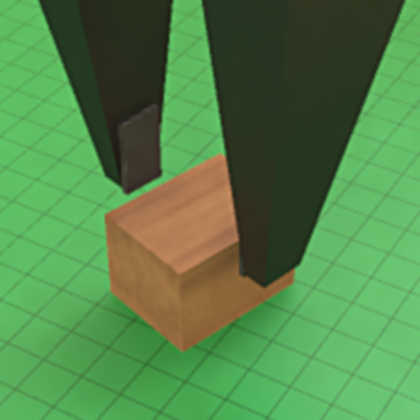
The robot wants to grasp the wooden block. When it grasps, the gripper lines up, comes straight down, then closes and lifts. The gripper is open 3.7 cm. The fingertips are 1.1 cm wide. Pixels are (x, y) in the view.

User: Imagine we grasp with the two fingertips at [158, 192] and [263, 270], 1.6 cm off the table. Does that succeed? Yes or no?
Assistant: Yes
